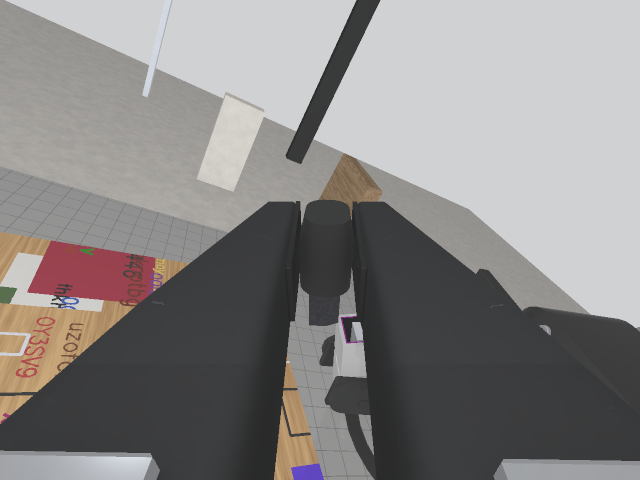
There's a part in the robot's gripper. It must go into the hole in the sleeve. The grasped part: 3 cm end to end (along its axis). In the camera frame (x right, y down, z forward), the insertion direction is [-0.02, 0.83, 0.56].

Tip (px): (323, 314)
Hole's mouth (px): (358, 328)
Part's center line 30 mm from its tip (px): (327, 213)
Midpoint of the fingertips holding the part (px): (326, 225)
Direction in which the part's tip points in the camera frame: [-0.02, 0.83, 0.56]
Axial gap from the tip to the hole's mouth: 6 mm
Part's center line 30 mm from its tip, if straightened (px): (327, 213)
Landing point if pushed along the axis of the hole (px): (323, 331)
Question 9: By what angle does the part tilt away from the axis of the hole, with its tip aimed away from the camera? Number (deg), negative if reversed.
0
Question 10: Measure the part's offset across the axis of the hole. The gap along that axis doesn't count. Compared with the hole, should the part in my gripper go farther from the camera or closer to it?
It should go farther from the camera.
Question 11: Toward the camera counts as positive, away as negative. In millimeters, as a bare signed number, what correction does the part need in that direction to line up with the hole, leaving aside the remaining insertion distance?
-2
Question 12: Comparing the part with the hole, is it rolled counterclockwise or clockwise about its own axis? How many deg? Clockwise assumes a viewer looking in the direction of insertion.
Clockwise, 8 degrees
